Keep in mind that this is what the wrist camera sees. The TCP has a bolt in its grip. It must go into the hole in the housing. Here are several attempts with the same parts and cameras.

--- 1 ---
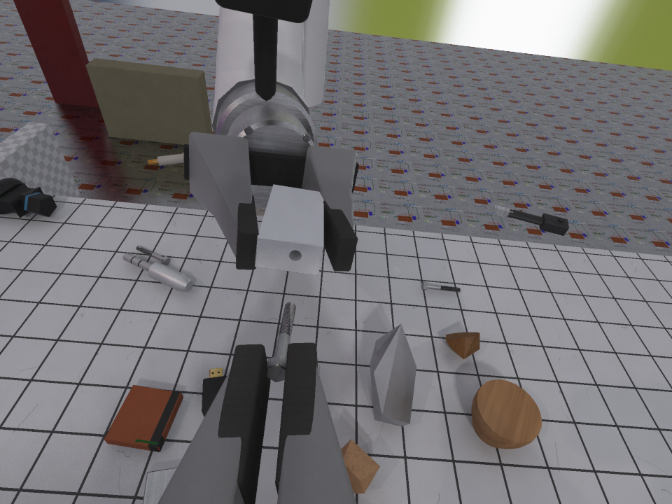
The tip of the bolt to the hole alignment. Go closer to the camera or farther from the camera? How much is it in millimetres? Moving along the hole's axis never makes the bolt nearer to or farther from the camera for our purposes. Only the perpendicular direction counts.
closer, 6.4 mm
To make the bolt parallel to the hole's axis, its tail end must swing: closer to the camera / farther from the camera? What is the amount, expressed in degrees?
farther, 2.8°
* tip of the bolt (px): [290, 306]
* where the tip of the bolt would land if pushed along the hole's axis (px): [294, 269]
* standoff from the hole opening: 23.5 mm

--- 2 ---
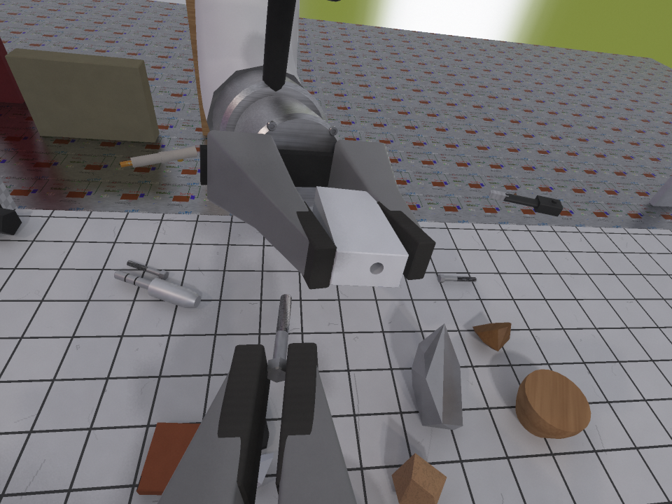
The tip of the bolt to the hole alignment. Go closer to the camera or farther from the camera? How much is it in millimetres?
closer, 1.4 mm
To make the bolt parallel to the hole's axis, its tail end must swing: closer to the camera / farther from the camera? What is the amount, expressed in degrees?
closer, 1.7°
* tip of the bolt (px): [286, 297]
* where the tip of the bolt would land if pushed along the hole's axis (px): [286, 295]
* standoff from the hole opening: 1.1 mm

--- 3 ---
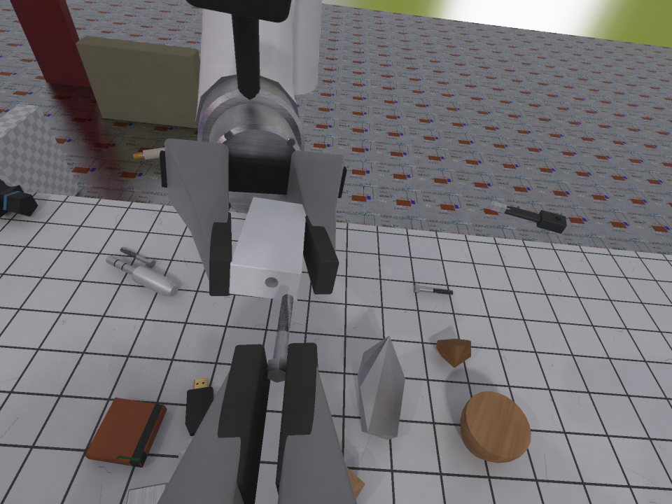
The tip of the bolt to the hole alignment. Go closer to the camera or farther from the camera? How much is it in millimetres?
farther, 3.3 mm
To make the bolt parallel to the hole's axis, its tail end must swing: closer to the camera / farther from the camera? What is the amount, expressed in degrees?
closer, 2.1°
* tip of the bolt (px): [287, 297]
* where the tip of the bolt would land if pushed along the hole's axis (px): [290, 277]
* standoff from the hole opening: 11.3 mm

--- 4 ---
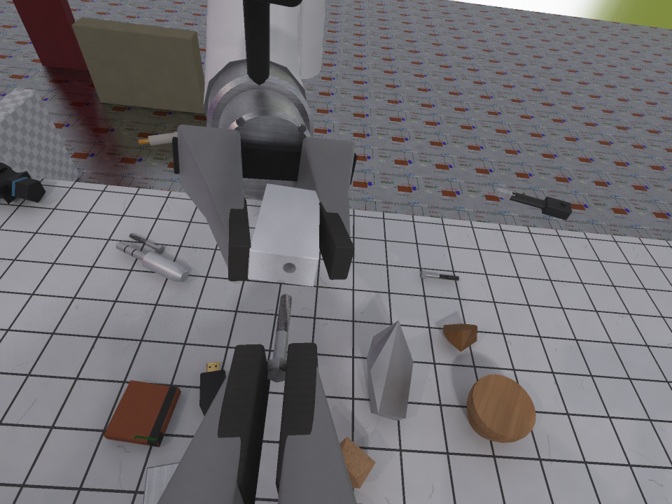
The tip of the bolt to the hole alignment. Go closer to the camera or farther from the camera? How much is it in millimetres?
0.0 mm
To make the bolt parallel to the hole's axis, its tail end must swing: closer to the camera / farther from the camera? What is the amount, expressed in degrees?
0.0°
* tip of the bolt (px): [286, 297]
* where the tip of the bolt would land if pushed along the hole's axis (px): [289, 268]
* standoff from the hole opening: 16.5 mm
